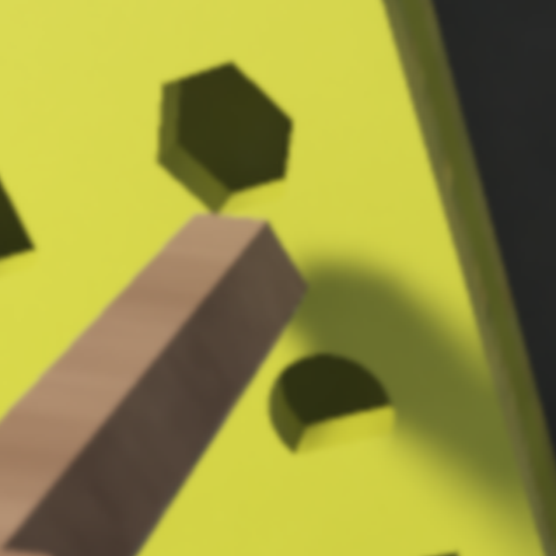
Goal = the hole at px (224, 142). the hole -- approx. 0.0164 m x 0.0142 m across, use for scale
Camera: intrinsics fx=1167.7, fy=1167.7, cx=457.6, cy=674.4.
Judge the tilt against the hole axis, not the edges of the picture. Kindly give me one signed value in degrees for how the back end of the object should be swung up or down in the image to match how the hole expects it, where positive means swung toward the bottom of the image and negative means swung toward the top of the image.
-2°
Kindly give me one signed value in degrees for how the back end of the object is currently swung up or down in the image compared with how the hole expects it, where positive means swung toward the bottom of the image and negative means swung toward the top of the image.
+2°
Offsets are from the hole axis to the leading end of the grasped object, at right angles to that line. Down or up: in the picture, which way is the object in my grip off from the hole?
down
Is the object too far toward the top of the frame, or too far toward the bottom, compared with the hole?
Too far toward the bottom
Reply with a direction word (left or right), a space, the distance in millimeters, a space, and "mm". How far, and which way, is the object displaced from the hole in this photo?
right 2.5 mm
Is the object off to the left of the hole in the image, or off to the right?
It's off to the right.
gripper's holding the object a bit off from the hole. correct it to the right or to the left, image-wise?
to the left
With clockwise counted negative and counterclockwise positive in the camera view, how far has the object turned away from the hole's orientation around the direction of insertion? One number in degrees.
-18°
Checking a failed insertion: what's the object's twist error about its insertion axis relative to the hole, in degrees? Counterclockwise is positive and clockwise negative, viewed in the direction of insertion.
-18°
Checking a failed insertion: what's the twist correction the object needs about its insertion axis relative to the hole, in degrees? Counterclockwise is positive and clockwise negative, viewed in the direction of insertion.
18°
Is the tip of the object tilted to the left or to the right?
The tip is tilted to the right.
